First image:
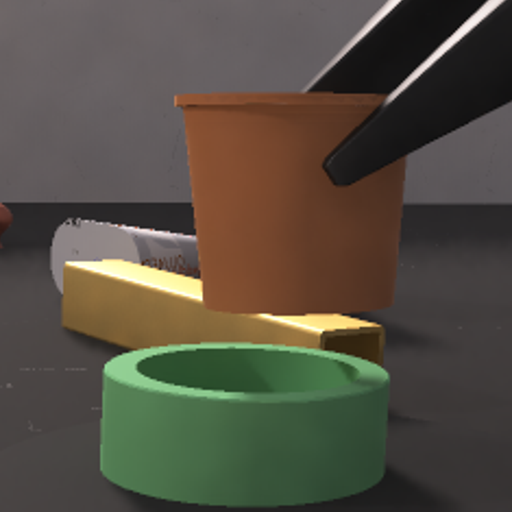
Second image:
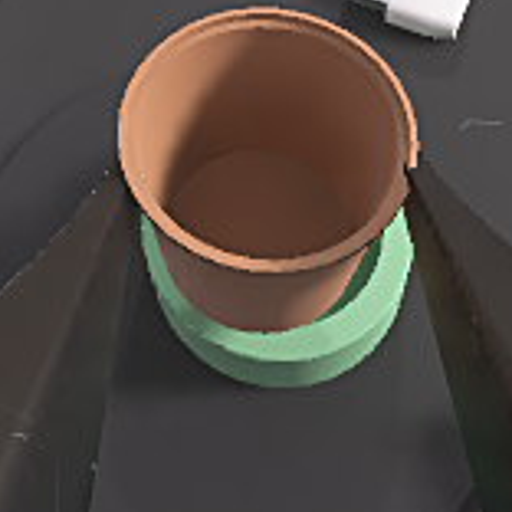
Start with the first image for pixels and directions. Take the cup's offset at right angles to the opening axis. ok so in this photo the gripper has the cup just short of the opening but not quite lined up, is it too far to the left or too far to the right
too far to the right
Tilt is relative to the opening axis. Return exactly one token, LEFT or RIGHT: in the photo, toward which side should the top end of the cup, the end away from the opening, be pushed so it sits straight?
RIGHT
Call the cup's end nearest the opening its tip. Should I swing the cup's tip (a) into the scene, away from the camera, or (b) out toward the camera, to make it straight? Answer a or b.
a
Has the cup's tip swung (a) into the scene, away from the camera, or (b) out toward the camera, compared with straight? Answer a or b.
b
